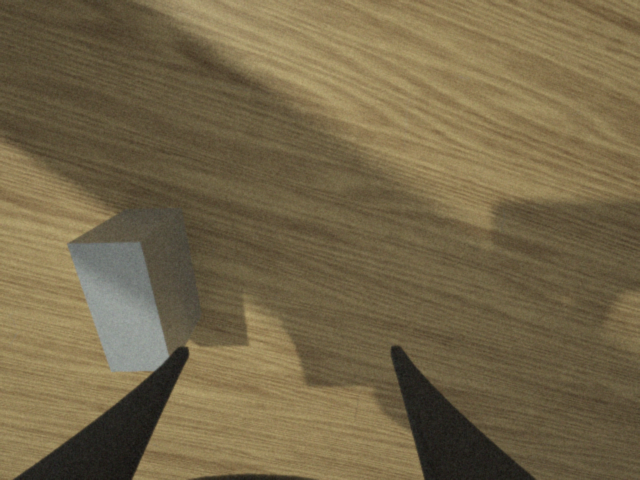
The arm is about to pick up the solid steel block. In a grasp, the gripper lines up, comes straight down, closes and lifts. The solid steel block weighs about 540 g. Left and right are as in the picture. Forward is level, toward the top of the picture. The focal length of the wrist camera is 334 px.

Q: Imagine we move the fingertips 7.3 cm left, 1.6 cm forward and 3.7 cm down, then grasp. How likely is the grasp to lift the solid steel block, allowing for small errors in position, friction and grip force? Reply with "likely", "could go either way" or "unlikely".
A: likely

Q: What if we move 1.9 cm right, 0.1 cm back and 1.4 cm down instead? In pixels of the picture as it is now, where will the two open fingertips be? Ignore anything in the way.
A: [244, 329] and [427, 329]

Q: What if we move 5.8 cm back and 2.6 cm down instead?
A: [223, 403] and [371, 402]
